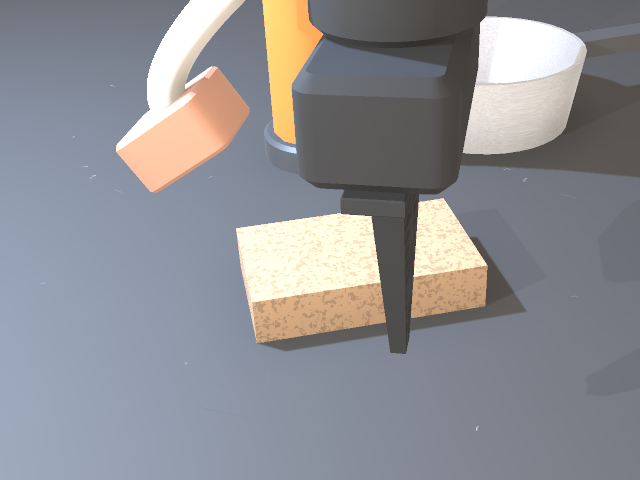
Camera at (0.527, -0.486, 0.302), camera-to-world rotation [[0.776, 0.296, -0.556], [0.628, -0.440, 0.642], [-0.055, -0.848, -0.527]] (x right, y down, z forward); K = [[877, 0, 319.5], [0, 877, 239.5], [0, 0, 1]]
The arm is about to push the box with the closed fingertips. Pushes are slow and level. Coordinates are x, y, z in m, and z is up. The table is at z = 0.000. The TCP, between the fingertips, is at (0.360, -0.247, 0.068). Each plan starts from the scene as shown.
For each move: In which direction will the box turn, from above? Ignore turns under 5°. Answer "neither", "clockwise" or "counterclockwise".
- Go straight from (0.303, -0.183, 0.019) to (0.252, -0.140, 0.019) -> neither
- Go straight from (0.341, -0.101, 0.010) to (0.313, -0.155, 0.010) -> clockwise
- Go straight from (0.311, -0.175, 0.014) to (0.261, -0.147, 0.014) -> neither
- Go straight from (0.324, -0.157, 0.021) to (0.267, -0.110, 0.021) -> counterclockwise
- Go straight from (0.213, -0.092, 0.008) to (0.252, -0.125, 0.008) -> clockwise
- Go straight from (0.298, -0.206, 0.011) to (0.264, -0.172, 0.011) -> clockwise
